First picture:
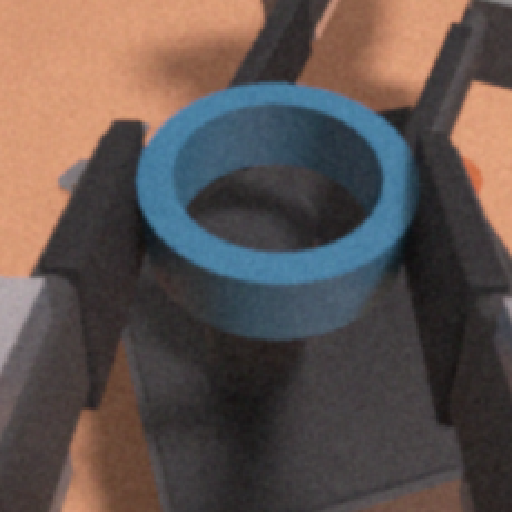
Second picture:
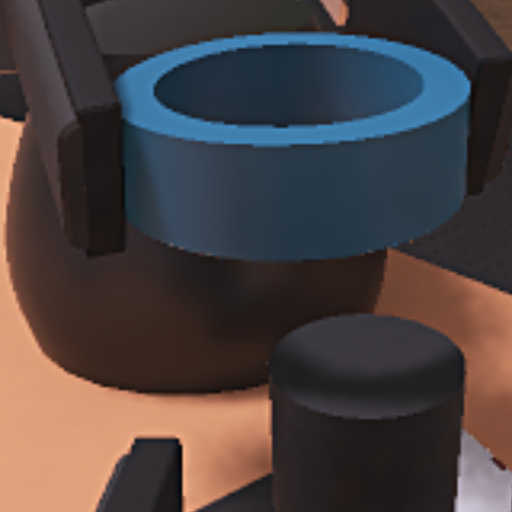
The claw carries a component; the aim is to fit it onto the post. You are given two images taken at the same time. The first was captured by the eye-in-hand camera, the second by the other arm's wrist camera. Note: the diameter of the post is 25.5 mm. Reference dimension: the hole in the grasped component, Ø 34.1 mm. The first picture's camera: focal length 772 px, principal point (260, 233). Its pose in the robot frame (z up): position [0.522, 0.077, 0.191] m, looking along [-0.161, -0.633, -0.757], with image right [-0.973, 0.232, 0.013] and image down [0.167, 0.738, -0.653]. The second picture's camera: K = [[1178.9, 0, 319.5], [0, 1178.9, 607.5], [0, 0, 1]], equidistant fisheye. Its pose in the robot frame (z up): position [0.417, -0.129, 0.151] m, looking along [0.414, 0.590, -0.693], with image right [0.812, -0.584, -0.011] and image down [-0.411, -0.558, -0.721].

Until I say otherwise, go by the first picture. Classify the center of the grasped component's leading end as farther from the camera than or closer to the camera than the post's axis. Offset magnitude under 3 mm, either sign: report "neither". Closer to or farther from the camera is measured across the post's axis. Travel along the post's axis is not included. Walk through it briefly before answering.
The first picture: lower end at (275, 231), post at (258, 222)
The second picture: lower end at (291, 185), post at (367, 362)
Let g be the gap along the axis, d the offset away from the first picture's camera, and s the offset to the right in the first picture
s ≈ 3.4 mm
In the first picture it looks -1.5 mm out along the axis: 0.66 g + 0.75 d - 0.01 s = -1.5
In the second picture it looks 23.5 mm out along the axis: 0.85 g - 0.49 d - 0.21 s = 23.5
Solving: g = 18.2 mm, d = -17.9 mm
Final answer: closer

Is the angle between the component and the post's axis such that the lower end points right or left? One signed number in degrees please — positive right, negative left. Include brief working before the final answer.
Lower end at (275, 231)
10 mm back along its center line: (277, 192)
If it were straight, that would be at (277, 192)
The difference has a component of 0.0 px left
At about 6.02 px/mm, that's 0.0 / 6.02 = 0.0 mm
Its rear end leans asin(0.0 / 10) = 0° that way
Final answer: 0
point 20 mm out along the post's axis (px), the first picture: (259, 152)
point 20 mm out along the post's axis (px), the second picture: (369, 222)
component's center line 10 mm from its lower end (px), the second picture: (289, 115)
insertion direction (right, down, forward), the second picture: [0.01, 0.72, 0.69]
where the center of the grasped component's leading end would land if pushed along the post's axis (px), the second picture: (294, 304)
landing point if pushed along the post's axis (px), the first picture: (272, 292)
